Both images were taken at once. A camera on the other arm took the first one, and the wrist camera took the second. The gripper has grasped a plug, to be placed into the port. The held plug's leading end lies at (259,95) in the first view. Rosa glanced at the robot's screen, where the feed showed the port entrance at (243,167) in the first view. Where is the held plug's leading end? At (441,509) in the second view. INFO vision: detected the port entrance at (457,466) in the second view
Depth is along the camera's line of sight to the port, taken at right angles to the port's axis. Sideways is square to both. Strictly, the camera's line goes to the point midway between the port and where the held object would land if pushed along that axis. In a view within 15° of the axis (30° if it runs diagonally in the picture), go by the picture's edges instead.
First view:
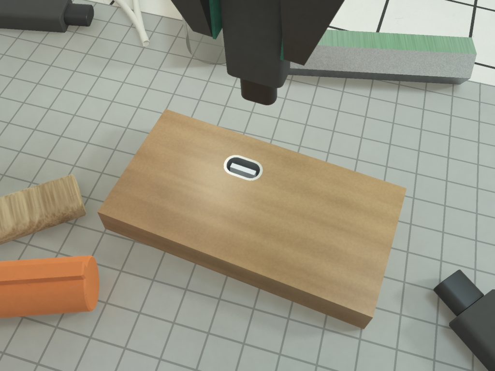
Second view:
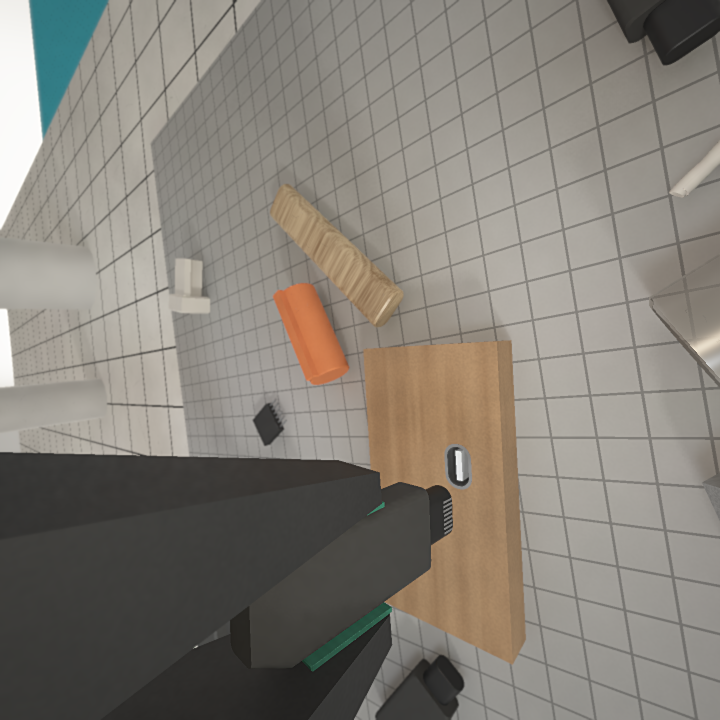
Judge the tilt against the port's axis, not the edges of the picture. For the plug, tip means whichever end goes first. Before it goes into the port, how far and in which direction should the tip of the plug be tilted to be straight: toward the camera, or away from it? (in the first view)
3° toward the camera

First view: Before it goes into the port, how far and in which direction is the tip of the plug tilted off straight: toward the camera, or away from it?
3° away from the camera

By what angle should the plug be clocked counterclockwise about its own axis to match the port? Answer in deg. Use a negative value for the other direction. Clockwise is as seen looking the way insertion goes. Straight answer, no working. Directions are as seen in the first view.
0

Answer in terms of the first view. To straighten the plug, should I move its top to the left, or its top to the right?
Top to the right

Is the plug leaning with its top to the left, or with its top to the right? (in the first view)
Top to the left

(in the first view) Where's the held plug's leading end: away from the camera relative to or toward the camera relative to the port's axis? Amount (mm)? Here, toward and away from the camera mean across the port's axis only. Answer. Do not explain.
Away, 8.7 mm

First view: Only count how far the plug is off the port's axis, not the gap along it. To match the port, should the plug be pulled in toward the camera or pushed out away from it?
Pulled in
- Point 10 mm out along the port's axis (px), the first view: (243,150)
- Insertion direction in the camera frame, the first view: [-0.03, 0.54, 0.84]
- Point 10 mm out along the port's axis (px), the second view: (442,475)
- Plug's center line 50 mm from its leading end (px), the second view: (252,611)
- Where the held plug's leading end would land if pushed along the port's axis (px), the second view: (488,475)
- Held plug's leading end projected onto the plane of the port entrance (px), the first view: (255,148)
